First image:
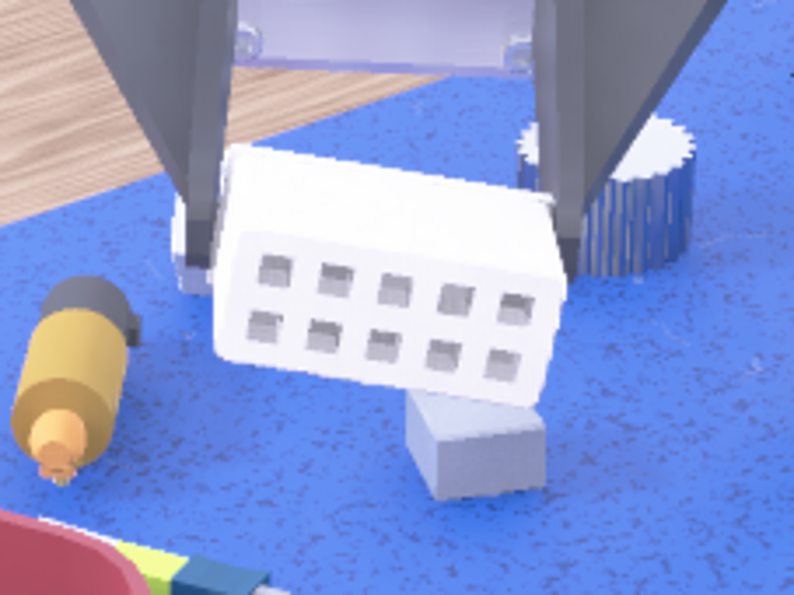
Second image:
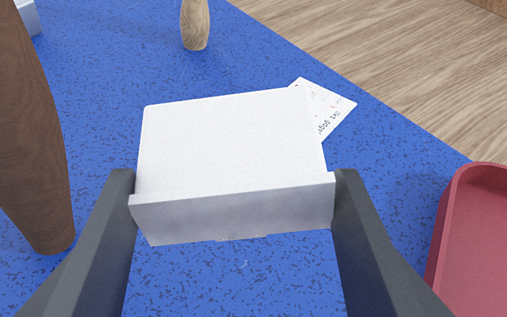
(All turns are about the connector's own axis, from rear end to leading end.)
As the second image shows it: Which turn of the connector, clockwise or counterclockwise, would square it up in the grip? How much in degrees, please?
8 deg clockwise
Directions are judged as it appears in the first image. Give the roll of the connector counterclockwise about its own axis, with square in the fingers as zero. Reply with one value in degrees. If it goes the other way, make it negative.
-8
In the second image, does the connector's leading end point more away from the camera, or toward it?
away
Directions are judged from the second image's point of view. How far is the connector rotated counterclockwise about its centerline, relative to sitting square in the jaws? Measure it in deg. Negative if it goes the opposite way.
+8
